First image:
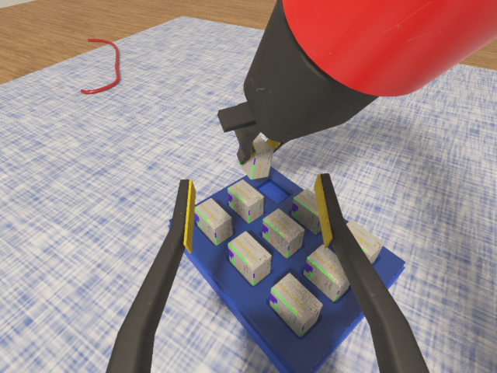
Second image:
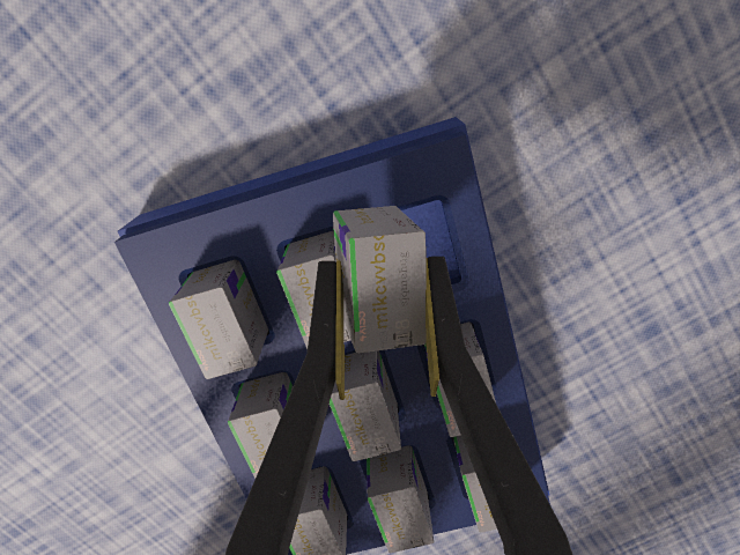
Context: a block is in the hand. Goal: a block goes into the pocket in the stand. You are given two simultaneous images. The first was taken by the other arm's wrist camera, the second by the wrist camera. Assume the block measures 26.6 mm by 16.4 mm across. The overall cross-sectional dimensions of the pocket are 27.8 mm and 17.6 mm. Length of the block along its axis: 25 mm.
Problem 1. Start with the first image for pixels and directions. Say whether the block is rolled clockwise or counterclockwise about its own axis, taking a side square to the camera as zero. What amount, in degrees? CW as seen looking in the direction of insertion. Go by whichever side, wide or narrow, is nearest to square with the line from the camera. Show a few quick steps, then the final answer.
Across its leading end, its midline runs from (243, 170) to (260, 167)
Square to the camera, that would run from (242, 167) to (261, 170)
So it's rolled about 32° counterclockwise
Answer: counterclockwise, 32°
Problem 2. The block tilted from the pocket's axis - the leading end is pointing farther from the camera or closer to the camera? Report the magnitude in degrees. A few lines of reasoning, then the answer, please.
If it were straight, the block would be seen about 49° from end-on
It's seen about 56° from end-on
Its rear end leans 56 - 49 = 7° farther from the camera, so its leading end points closer to the camera
Answer: closer, 7°
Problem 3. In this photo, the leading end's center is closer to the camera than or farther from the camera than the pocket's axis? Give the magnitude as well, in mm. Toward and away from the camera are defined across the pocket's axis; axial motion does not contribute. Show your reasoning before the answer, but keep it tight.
The first image: leading end at (252, 168), pocket at (273, 189)
The second image: leading end at (367, 259), pocket at (424, 251)
Let g be the gap along the axis, d the offset away from the first image's camera, and s the offset to the right in the first image
s ≈ -18.8 mm
In the first image it looks 15.5 mm out along the axis: 0.71 g + 0.71 d + 0.04 s = 15.5
In the second image it looks -2.5 mm out along the axis: 0.36 g - 0.67 d + 0.65 s = -2.5
Solving: g = 24.3 mm, d = -1.4 mm
Answer: closer, 1.4 mm
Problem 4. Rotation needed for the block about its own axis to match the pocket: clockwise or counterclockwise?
counterclockwise
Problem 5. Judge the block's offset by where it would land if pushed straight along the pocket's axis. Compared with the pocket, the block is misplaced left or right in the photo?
Left
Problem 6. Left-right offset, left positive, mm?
18.8 mm
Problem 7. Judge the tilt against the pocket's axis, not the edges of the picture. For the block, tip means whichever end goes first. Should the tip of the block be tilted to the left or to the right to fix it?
The tip should be tilted to the right.
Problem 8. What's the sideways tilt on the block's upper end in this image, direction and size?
Right, 8°
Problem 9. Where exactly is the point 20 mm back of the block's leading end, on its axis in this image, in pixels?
(255, 148)
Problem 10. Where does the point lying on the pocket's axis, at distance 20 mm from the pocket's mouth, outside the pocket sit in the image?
(274, 172)
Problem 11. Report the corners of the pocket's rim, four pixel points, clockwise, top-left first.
(255, 185), (270, 176), (291, 192), (277, 202)
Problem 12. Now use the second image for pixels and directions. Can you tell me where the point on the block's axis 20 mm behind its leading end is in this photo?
(384, 286)
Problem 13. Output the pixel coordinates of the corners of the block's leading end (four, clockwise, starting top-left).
(332, 211), (397, 205), (400, 302), (339, 310)
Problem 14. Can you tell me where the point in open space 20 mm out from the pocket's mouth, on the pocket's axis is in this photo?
(432, 277)
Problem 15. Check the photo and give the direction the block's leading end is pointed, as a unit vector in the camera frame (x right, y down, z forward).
[-0.19, -0.34, 0.92]
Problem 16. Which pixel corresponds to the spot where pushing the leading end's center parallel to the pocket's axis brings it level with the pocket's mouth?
(367, 229)
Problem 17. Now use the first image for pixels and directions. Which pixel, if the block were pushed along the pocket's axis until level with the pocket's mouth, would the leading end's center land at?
(252, 189)
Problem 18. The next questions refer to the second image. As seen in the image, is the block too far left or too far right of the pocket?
Too far left
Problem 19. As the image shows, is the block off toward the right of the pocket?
No
